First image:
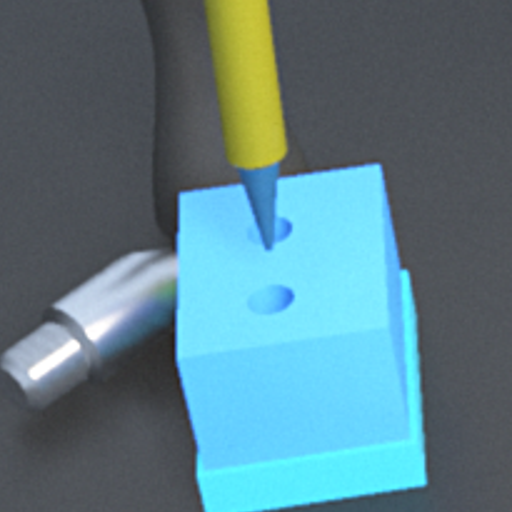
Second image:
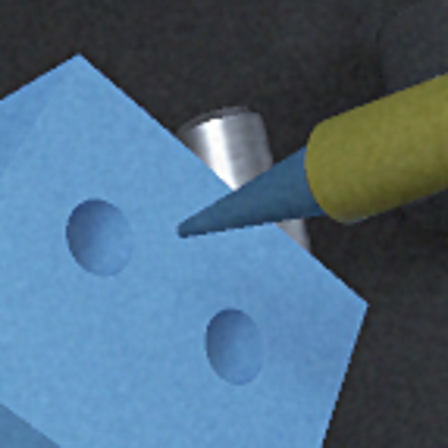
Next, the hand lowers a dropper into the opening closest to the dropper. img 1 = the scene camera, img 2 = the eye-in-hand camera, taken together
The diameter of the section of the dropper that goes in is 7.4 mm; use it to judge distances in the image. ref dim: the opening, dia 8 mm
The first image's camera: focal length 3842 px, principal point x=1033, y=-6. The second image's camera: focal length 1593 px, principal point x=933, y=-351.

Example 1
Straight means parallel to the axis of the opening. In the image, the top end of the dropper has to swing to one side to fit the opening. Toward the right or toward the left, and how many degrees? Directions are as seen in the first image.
Toward the left, 3.8°

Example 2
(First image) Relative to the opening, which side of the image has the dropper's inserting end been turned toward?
Left

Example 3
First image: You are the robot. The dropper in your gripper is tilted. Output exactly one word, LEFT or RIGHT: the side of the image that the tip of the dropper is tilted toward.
LEFT

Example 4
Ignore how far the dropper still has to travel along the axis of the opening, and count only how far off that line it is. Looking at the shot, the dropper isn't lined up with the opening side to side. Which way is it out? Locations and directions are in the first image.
Right

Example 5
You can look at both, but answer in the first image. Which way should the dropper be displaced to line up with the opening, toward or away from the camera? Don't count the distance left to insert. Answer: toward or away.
toward

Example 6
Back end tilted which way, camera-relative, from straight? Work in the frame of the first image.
Away from the camera.

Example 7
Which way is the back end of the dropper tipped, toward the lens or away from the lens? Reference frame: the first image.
Away from the lens

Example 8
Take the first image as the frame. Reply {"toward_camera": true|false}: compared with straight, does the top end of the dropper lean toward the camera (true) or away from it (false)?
{"toward_camera": false}
